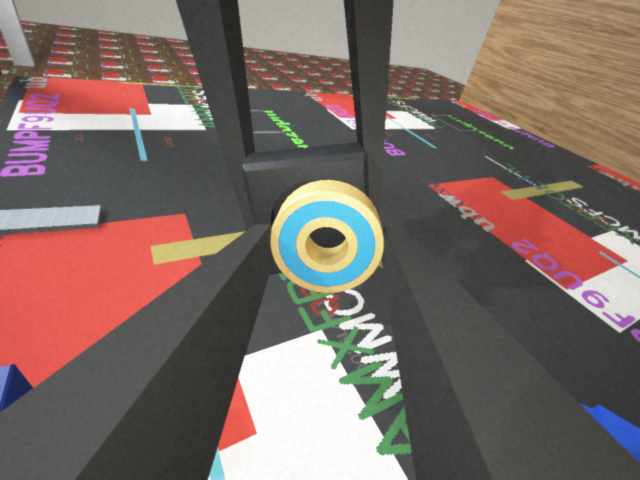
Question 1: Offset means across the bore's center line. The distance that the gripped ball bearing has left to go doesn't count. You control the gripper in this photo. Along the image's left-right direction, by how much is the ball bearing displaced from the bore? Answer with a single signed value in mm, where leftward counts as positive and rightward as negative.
-4.7 mm

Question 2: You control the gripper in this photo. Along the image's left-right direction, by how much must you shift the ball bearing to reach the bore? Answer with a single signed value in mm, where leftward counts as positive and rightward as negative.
+4.7 mm

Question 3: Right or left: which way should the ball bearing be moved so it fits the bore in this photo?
left

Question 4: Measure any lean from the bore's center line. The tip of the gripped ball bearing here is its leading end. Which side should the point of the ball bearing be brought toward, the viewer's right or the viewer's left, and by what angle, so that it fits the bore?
The viewer's left, 5.0°

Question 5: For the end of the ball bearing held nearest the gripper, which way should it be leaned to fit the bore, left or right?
right

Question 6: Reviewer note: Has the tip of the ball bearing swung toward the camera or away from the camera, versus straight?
The tip has swung 3.8° away from the camera.

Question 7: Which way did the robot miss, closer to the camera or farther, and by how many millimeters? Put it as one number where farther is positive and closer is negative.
-6.2 mm
